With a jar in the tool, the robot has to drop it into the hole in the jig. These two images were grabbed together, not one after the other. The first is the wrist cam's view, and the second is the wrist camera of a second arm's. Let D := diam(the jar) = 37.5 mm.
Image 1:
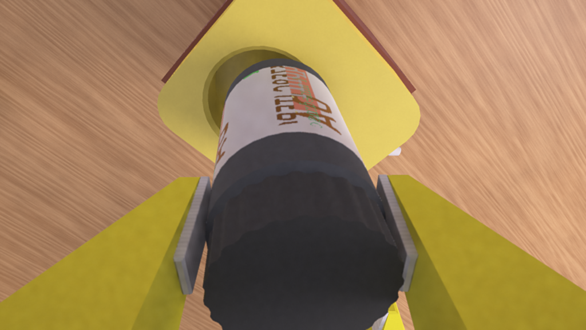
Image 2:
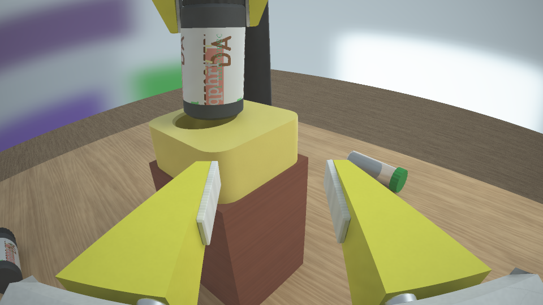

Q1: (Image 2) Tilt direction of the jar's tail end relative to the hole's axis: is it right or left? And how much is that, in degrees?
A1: Right, 5°

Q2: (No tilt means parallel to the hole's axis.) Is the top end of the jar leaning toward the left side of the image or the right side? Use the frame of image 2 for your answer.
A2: Right side

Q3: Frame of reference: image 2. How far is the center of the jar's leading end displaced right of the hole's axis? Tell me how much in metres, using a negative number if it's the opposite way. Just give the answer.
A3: 0.0059

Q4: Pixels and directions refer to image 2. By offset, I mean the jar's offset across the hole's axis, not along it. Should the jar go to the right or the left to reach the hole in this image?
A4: The left
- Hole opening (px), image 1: [261, 105]
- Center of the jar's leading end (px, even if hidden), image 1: [278, 109]
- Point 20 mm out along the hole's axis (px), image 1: [258, 131]
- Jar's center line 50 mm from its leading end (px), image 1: [291, 197]
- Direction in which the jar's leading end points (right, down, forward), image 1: [-0.09, -0.54, 0.84]
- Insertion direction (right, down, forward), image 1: [-0.01, -0.54, 0.84]
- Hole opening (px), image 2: [204, 116]
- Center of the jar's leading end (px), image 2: [213, 111]
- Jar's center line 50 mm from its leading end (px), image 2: [213, 30]
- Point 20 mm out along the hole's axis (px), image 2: [201, 86]
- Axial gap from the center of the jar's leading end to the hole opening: 0.0033 m
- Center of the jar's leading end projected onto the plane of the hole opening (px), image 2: [214, 116]
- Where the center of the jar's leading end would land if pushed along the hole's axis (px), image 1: [278, 105]

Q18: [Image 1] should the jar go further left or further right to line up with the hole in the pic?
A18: further left

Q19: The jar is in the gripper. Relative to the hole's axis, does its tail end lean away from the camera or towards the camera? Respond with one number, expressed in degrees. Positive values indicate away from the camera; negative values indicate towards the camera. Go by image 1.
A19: -1
